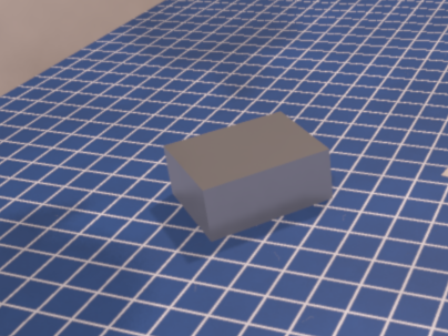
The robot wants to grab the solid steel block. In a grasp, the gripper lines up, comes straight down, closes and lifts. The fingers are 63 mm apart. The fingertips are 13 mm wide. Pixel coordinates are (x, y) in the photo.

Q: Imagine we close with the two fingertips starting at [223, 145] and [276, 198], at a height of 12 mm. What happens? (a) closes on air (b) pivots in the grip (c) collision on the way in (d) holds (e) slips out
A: d
